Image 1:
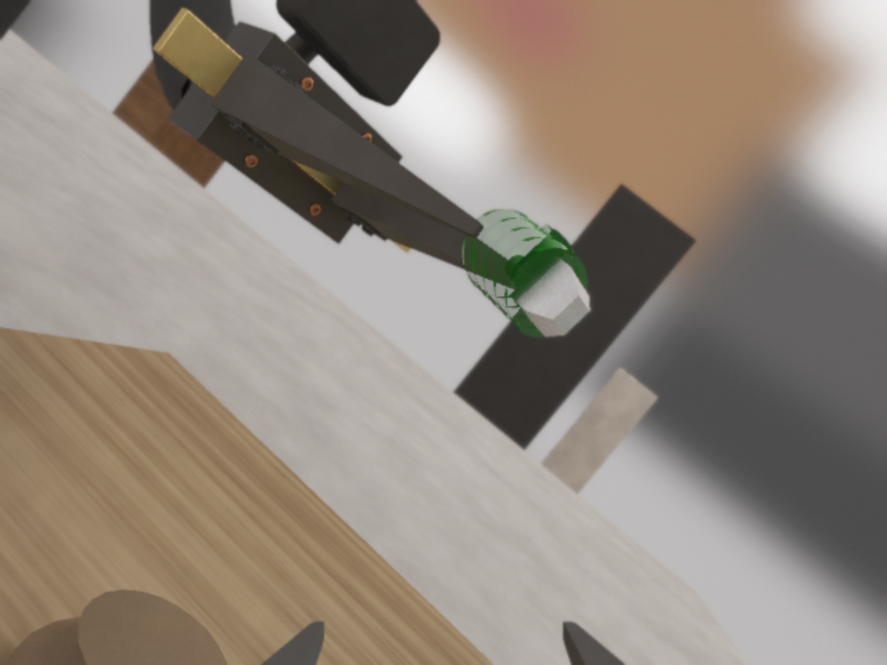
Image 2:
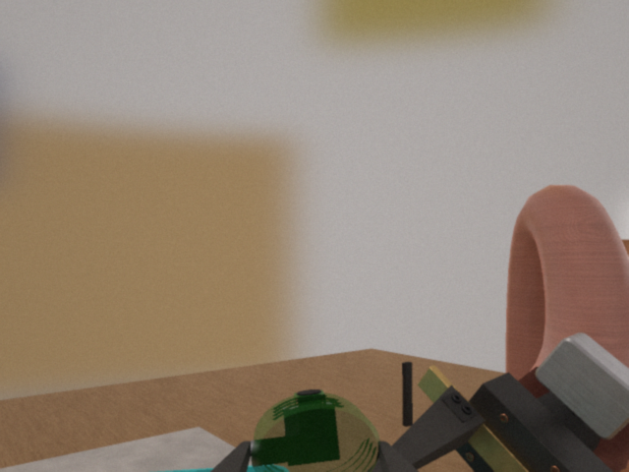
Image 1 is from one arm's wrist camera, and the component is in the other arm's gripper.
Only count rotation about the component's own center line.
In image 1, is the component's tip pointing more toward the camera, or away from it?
Toward

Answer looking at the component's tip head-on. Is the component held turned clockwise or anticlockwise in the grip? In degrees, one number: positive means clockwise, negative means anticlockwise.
+6
